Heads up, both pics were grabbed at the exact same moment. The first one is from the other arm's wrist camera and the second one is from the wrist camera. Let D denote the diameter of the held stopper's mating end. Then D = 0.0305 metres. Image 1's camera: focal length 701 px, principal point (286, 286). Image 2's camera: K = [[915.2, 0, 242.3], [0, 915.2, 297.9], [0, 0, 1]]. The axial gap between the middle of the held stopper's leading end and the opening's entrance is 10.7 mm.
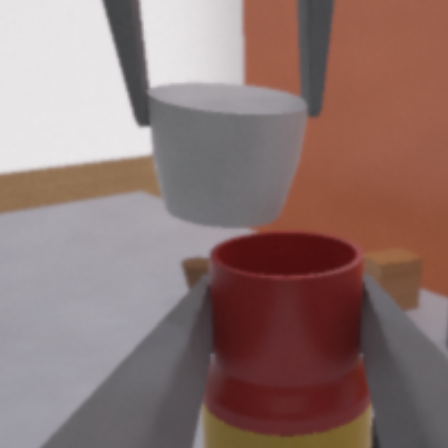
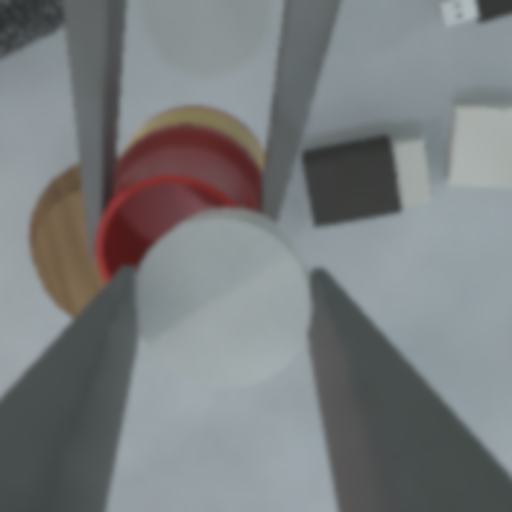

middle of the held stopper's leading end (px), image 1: (222, 207)
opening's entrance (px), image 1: (286, 252)
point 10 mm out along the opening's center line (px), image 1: (286, 208)
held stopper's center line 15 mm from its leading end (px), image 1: (226, 138)
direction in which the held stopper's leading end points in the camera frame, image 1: [-0.09, 0.90, 0.42]
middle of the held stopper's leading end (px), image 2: (237, 268)
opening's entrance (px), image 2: (174, 252)
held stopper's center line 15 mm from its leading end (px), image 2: (227, 291)
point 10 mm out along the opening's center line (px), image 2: (169, 269)
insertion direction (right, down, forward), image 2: [0.03, -0.39, 0.92]
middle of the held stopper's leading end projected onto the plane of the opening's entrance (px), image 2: (239, 250)
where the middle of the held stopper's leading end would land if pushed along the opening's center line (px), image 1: (224, 255)

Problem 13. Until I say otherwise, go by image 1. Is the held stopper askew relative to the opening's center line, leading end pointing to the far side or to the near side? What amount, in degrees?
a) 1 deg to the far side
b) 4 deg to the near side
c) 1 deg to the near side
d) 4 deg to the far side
d

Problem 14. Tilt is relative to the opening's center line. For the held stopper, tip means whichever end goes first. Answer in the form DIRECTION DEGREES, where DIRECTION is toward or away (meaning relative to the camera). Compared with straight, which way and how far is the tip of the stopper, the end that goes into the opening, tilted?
away 4

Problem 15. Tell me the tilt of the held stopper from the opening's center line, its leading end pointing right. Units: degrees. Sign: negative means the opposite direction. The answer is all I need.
-5

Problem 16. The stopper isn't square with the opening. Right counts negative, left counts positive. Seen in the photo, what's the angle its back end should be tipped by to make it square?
5°

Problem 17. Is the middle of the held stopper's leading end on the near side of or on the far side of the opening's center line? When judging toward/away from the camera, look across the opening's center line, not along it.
near side

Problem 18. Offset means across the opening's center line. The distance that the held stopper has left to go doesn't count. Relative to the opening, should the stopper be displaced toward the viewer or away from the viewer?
Away from the viewer
